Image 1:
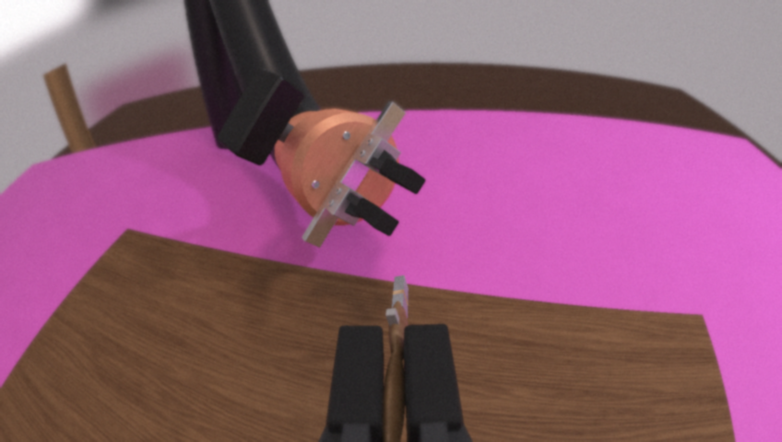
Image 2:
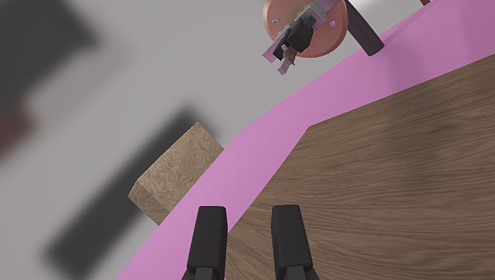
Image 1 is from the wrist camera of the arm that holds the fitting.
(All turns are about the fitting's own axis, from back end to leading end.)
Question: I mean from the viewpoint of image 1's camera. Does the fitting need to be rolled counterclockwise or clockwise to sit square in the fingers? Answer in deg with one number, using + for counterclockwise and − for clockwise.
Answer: -13
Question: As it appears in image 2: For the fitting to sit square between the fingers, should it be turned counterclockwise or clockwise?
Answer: Counterclockwise
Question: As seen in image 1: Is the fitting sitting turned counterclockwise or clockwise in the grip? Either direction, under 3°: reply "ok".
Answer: Counterclockwise
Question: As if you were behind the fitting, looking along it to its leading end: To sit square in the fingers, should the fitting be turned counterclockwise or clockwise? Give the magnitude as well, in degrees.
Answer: Clockwise, 13°
